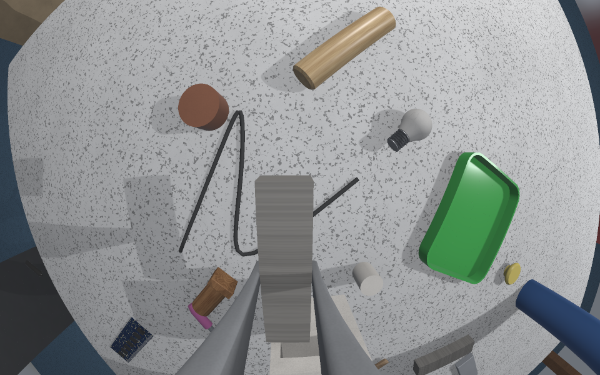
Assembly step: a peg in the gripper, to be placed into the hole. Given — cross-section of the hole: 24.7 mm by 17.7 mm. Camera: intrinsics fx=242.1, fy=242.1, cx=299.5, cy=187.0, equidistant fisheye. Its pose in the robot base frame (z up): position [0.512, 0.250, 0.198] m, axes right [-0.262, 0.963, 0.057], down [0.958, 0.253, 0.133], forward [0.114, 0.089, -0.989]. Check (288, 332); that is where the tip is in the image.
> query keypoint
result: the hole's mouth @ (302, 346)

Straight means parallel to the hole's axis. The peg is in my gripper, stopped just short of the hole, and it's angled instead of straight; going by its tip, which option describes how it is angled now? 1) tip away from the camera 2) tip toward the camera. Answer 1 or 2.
1
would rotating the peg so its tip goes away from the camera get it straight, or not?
no
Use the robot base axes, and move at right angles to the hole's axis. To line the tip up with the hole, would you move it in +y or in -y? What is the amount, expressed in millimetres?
7.3 mm +y
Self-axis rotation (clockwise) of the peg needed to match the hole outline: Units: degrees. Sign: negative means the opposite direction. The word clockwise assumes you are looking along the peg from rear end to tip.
-2.0
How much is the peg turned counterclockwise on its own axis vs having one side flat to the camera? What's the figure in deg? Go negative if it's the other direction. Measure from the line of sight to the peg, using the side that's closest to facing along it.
-2.3
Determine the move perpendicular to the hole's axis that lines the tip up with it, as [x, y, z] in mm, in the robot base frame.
[-2.3, 7.3, 9.7]
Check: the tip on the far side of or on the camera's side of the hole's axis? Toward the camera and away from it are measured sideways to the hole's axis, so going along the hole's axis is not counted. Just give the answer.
Far side
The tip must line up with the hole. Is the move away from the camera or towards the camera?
Towards
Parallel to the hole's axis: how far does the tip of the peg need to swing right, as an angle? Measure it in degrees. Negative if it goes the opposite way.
2.0
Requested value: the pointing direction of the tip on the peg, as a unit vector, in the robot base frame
[0.96, 0.26, -0.05]
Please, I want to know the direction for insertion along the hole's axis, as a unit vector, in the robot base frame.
[0.95, 0.30, 0.00]
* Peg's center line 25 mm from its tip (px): (287, 300)
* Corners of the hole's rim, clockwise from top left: (280, 337), (322, 334), (326, 354), (280, 358)
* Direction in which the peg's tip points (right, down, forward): [0.00, 0.98, 0.19]
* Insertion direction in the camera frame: [0.04, 0.99, 0.14]
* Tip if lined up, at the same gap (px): (302, 342)
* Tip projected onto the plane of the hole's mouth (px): (288, 336)
